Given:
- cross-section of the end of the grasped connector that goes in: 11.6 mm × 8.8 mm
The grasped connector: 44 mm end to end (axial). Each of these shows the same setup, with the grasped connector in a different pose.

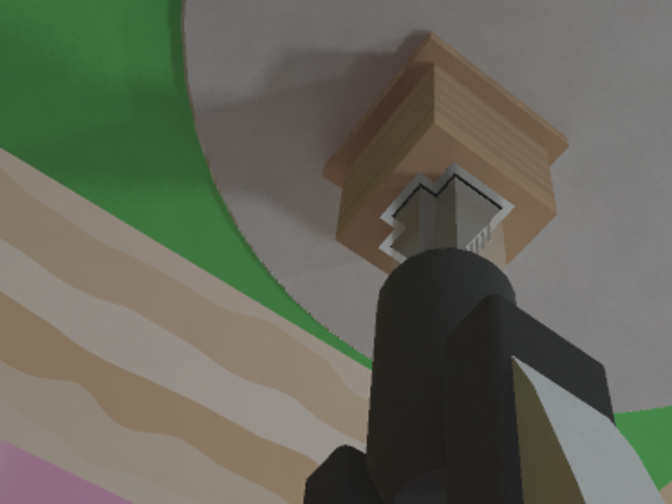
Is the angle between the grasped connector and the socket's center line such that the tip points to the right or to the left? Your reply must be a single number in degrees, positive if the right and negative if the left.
0
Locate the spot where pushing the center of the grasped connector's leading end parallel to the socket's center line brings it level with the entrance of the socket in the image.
(445, 227)

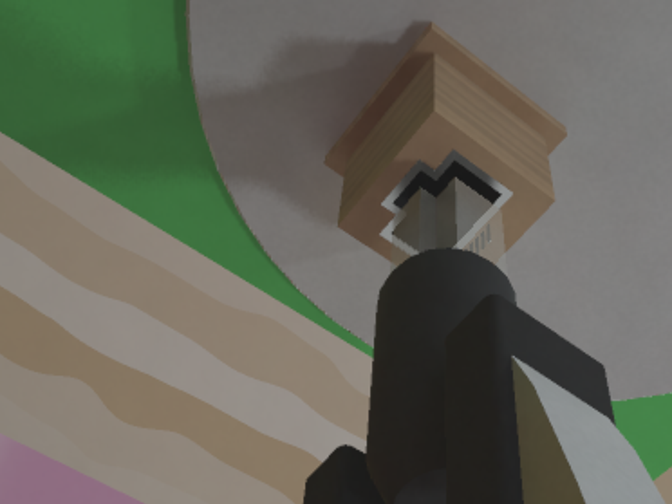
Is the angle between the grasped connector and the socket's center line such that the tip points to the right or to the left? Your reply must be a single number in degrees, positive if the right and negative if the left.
0
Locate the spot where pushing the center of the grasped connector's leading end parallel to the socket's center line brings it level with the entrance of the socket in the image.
(445, 213)

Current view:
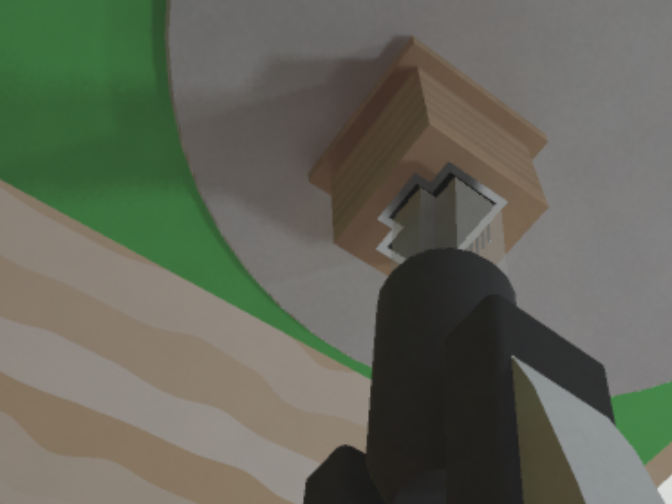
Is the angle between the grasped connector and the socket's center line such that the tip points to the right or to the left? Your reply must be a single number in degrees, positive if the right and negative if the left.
6
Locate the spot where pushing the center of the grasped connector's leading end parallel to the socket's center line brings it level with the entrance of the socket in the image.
(442, 213)

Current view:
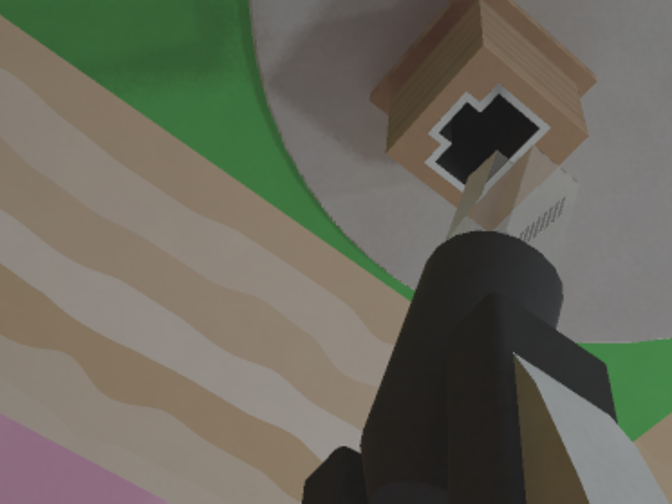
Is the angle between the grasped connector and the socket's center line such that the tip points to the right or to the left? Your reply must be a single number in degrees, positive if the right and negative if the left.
15
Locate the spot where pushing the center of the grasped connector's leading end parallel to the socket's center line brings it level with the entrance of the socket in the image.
(512, 117)

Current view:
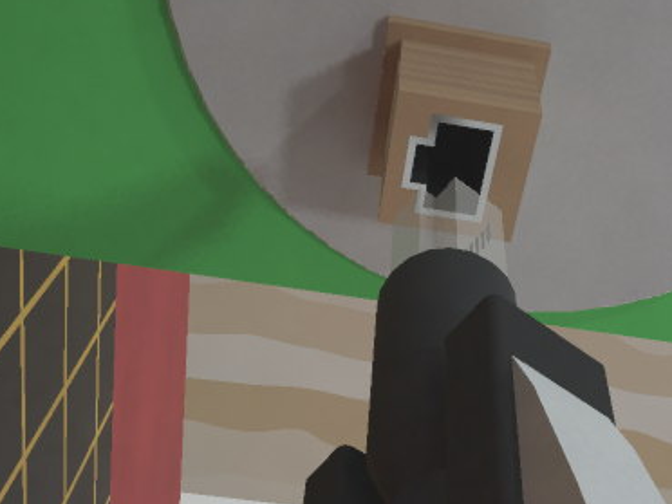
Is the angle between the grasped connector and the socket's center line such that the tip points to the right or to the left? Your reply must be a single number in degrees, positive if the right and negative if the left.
0
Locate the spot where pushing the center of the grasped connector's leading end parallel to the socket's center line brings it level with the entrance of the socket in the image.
(444, 158)

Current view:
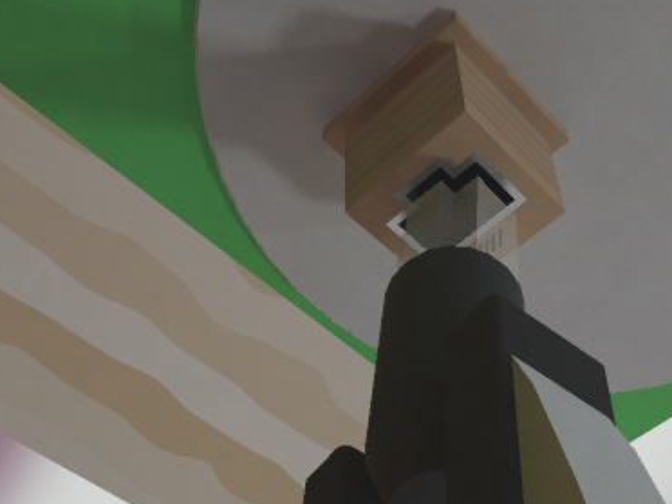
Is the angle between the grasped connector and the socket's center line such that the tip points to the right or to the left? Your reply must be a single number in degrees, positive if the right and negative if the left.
5
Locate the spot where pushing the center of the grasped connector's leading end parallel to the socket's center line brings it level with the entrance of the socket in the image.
(456, 212)

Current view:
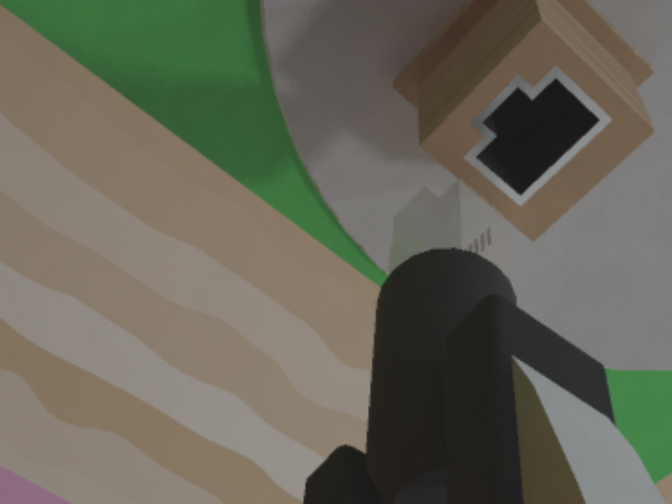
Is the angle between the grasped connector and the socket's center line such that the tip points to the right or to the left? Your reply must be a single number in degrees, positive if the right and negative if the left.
2
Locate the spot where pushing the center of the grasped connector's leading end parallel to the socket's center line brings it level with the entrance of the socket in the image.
(445, 227)

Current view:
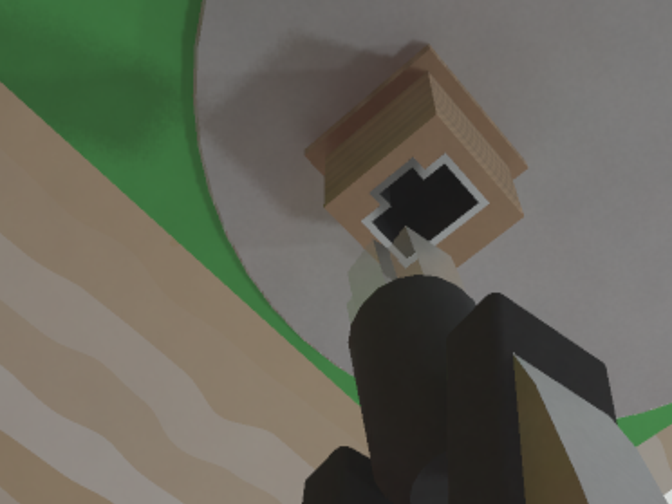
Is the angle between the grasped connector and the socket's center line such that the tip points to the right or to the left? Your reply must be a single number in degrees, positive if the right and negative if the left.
-5
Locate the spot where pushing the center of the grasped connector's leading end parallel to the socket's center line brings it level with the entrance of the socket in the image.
(393, 225)
